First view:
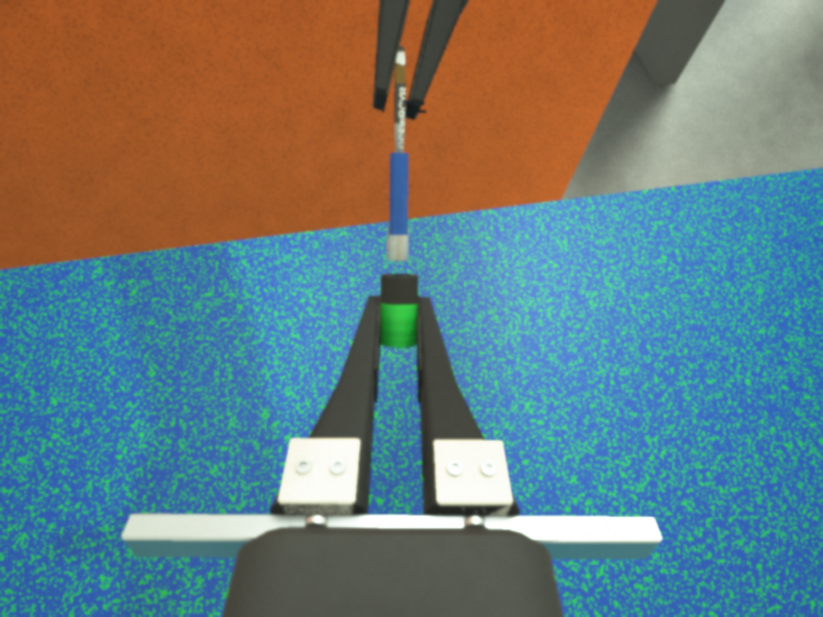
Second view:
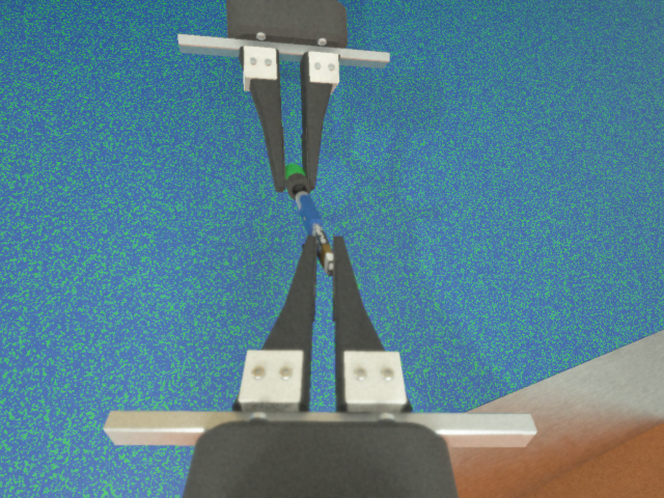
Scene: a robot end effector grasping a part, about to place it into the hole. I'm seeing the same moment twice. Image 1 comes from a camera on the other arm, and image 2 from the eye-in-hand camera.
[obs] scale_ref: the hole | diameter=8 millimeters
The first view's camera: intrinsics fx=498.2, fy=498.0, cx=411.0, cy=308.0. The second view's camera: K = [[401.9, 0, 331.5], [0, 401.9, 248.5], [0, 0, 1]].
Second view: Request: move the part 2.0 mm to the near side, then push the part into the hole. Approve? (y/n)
Yes. It's already straight, so go ahead.
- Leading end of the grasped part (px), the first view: (398, 260)
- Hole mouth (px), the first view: (399, 274)
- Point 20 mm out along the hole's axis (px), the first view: (400, 214)
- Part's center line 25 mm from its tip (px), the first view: (398, 185)
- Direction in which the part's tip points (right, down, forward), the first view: [-0.02, 0.99, 0.14]
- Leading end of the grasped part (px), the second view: (302, 197)
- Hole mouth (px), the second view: (299, 190)
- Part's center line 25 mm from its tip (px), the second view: (311, 219)
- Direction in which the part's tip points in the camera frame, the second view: [-0.24, -0.54, 0.81]
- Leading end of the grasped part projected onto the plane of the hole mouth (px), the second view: (300, 193)
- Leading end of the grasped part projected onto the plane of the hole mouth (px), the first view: (397, 274)
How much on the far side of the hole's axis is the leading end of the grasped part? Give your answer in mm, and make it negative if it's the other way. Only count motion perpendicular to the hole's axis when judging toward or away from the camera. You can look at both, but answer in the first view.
+1.9
